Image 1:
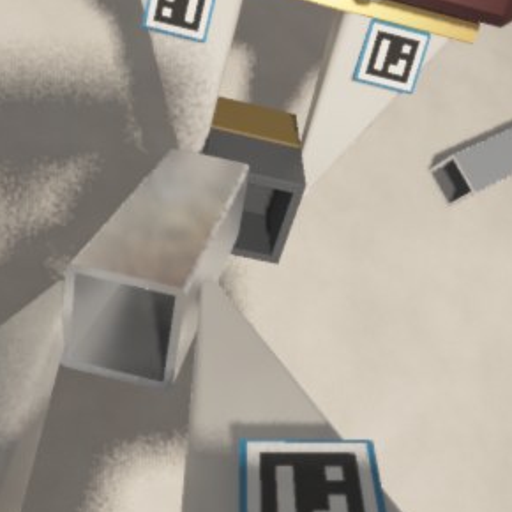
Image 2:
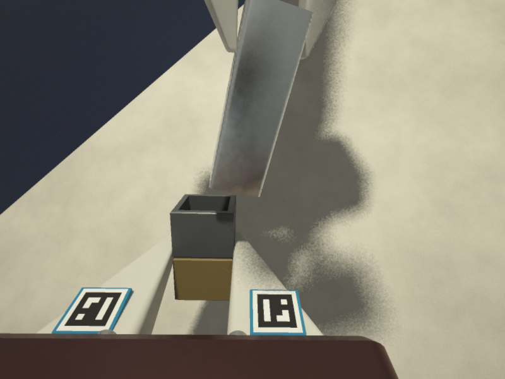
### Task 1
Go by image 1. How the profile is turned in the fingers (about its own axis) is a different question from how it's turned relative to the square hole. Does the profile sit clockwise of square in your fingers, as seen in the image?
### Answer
Yes
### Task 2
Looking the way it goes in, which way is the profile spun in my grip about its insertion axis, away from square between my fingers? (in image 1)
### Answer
Clockwise
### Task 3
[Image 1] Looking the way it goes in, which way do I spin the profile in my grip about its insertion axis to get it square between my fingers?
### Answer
Counterclockwise
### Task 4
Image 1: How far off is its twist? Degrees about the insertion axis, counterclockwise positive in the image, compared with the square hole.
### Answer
+6
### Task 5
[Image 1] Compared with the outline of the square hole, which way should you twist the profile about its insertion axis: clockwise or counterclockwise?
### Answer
Twist it clockwise.
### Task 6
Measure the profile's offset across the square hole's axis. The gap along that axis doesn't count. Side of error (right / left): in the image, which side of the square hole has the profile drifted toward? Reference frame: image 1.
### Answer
Left
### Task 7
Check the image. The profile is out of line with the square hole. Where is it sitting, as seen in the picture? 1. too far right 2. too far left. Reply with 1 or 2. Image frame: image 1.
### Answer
2
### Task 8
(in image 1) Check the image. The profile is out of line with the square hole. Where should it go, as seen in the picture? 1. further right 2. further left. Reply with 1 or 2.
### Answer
1
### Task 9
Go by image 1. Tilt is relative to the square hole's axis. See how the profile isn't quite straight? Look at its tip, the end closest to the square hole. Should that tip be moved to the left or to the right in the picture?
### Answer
Left
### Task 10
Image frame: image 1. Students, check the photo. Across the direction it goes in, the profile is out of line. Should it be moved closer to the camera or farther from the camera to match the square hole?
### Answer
Farther
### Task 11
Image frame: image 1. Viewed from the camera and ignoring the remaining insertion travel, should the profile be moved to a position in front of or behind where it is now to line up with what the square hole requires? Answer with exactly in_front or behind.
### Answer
behind
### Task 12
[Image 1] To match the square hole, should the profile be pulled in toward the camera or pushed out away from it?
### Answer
Pushed out
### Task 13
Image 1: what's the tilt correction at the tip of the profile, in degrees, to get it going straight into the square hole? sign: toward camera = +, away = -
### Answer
+11°
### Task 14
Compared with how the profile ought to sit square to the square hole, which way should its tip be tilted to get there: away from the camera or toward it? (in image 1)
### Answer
Toward it
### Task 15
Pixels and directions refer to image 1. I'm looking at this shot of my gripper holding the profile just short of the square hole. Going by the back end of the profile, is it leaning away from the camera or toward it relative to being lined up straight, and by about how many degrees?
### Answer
Toward the camera, 11°
